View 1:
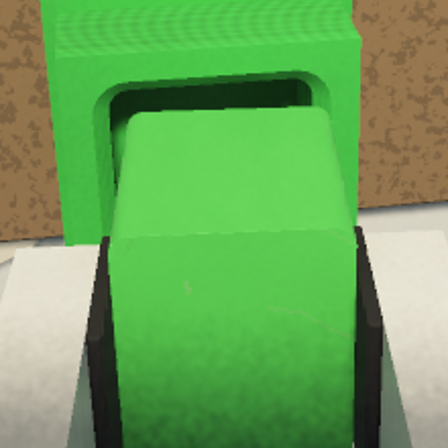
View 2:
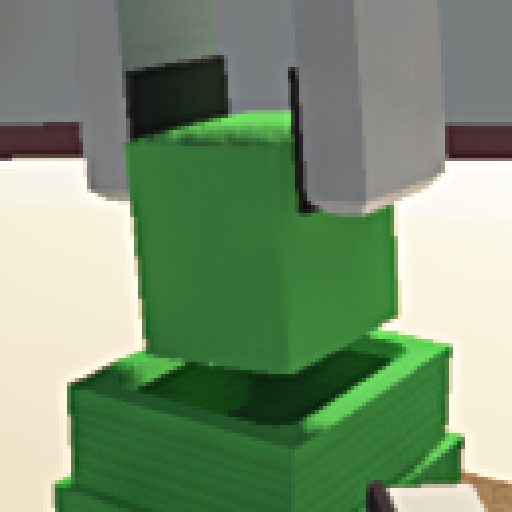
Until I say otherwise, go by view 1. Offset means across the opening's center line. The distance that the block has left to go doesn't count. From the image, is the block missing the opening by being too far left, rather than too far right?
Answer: No

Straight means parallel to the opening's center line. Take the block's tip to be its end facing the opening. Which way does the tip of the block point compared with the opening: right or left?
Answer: Right

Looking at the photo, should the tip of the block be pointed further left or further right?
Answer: It should be pointed further left.

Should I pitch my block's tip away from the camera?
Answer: No.

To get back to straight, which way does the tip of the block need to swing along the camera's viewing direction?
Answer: Toward the camera

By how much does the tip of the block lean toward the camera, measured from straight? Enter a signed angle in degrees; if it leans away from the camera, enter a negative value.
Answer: -2°
